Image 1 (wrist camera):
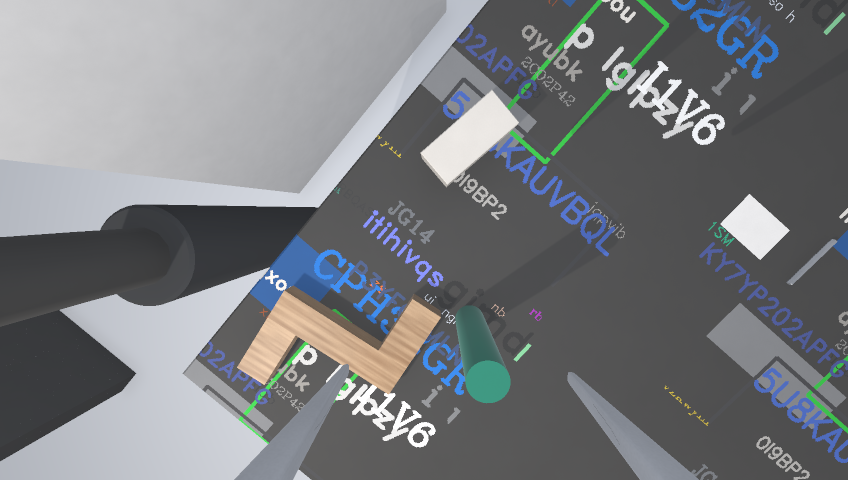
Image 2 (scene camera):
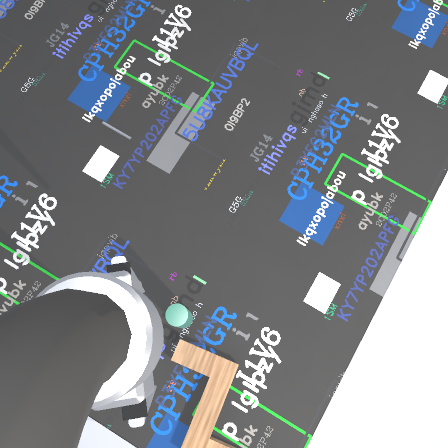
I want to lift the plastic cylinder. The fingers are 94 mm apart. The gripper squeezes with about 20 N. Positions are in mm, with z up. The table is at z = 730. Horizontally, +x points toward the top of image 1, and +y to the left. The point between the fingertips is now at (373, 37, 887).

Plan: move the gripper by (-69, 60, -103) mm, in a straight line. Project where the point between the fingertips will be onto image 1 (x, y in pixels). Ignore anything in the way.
(370, 391)

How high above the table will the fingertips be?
54 mm

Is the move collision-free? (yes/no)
no

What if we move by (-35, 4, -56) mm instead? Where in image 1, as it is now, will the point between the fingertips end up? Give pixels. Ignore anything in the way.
(443, 382)

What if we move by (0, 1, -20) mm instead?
(452, 352)

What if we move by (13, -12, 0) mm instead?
(484, 344)

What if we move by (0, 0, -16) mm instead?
(455, 356)
